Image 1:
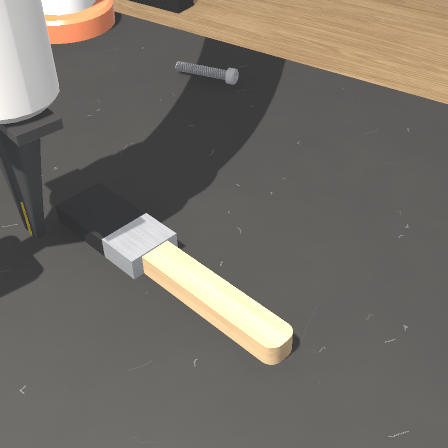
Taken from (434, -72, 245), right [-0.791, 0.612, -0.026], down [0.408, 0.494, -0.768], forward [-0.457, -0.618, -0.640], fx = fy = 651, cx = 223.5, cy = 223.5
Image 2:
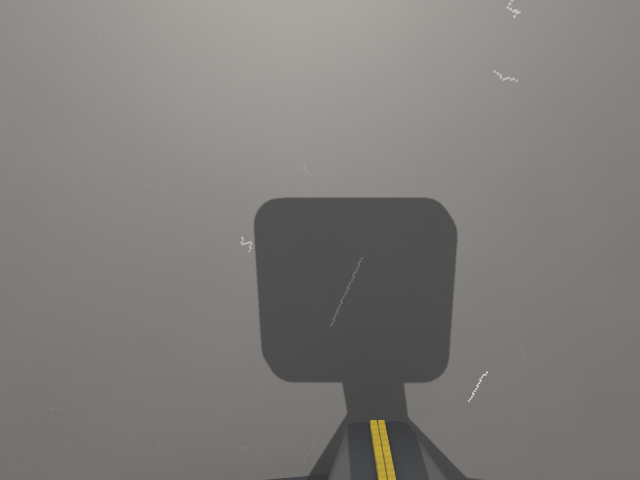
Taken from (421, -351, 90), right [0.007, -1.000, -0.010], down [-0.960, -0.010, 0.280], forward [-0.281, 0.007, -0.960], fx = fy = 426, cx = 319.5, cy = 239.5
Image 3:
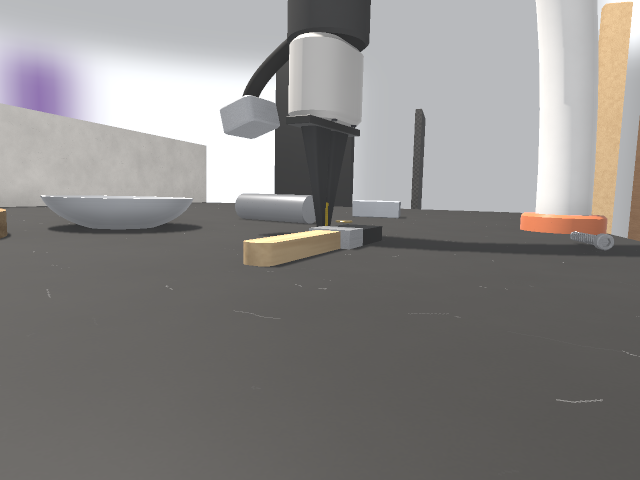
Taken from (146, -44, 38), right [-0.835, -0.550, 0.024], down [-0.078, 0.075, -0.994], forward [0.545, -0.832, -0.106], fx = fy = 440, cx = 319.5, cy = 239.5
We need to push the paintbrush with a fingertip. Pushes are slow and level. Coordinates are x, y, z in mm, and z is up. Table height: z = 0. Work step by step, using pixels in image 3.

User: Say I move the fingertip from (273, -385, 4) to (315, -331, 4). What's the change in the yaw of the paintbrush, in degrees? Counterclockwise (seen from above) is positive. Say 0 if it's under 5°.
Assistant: Center of mass: (327, 239)
Path: (419, 237) to (341, 237)
Looking along the push, its line passes 22 mm right of the center of mass.
Pushing on the right turns it counterclockwise.
Answer: 13
